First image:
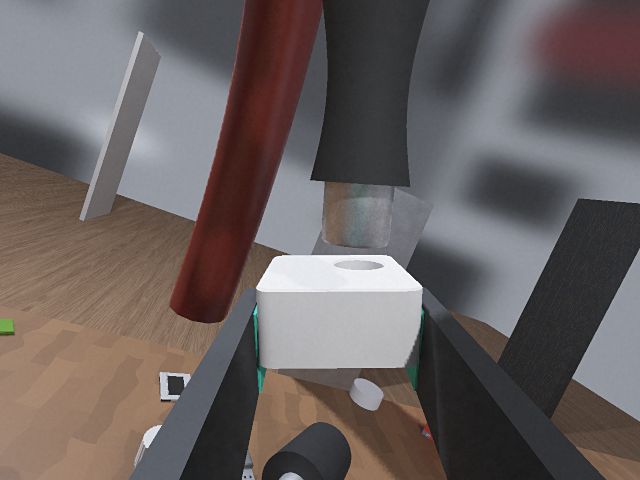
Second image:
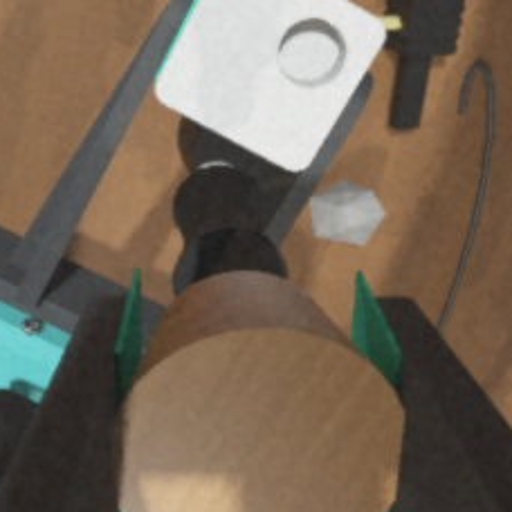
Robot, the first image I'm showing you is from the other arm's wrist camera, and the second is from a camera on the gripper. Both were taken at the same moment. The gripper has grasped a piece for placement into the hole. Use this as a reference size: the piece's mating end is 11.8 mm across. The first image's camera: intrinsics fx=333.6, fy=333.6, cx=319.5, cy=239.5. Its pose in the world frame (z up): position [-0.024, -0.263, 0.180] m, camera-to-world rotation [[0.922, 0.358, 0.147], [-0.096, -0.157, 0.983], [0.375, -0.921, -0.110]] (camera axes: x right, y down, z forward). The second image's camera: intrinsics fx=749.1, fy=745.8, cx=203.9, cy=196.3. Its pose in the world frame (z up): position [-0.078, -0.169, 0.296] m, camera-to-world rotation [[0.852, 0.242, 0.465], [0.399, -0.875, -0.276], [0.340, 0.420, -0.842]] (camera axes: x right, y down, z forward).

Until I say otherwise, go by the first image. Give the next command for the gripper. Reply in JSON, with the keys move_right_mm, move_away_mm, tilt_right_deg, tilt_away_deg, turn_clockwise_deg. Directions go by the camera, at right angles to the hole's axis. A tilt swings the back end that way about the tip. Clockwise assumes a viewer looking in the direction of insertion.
{"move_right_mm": 1.0, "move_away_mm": 31.2, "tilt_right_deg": -4, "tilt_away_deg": 1, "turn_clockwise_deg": 0}
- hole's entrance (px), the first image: [358, 263]
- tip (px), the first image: [354, 241]
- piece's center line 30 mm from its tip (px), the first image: [370, 56]
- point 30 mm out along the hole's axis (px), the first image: [360, 149]
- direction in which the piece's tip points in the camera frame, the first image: [-0.06, 0.98, 0.18]
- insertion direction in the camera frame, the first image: [0.00, 0.99, 0.16]
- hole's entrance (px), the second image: [312, 53]
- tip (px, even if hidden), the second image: [216, 190]
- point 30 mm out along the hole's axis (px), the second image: [337, 74]
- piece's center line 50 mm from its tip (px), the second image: [236, 320]
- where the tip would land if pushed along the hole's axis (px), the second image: [215, 174]
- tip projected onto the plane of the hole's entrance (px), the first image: [353, 302]
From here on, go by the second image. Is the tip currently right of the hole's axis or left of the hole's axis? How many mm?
left, 18.9 mm
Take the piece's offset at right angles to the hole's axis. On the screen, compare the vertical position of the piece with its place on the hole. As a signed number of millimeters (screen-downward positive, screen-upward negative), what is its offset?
+24.9 mm
